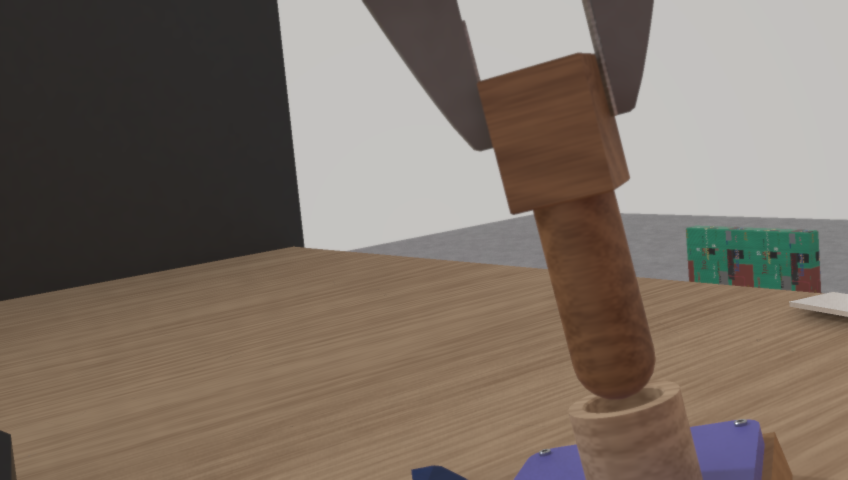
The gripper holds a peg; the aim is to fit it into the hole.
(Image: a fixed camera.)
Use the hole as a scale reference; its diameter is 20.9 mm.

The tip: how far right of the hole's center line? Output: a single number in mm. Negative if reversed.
0.1
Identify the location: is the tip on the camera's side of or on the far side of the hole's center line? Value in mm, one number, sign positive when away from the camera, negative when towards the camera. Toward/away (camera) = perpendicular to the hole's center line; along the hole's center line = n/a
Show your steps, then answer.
Tip at (623, 396), hole at (623, 398)
Gap along the axis ≈ 9.7 mm
Pushed straight in, it lands at (633, 436)
Its miss has a component of 39.1 px towards the camera
Scale that way ≈ 1.12 px/mm
Offset = 39.1 / 1.12 = 34.9 mm
=> -34.9
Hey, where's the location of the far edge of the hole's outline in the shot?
(620, 389)
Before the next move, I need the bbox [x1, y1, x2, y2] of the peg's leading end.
[615, 393, 631, 399]
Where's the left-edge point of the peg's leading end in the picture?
(615, 398)
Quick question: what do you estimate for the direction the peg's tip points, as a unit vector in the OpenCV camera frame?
[0.26, 0.96, 0.07]
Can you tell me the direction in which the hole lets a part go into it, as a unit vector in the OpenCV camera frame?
[0.26, 0.96, 0.07]
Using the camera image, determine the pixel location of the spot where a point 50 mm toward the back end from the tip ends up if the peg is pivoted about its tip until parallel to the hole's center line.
(569, 186)
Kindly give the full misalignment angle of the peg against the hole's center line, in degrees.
0 degrees
